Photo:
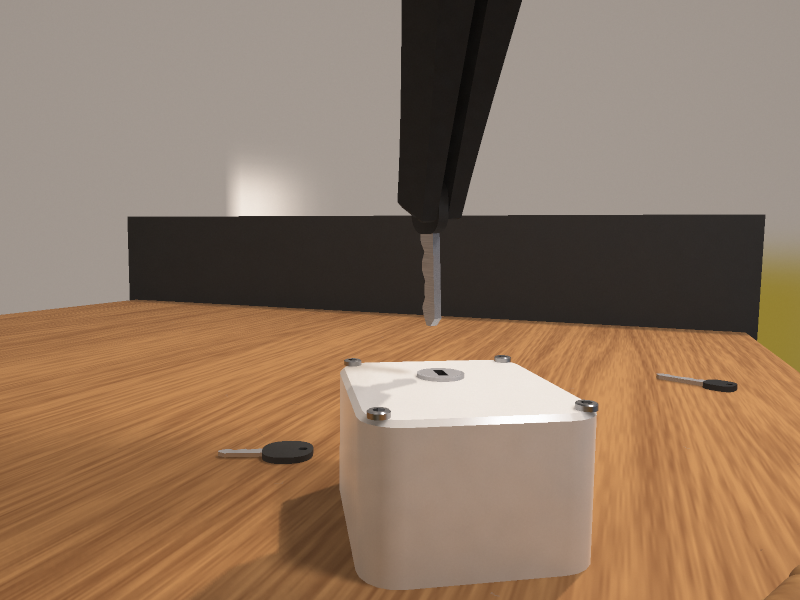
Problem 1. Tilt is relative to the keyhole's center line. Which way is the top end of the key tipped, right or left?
It's tipped left.
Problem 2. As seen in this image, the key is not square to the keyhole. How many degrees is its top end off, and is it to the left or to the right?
2 degrees, to the left
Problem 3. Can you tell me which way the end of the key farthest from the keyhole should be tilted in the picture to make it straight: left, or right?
Right
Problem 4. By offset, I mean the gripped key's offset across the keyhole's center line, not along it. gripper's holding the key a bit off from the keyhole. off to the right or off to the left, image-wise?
to the left
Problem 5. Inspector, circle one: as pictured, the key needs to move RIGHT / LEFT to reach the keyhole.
Right
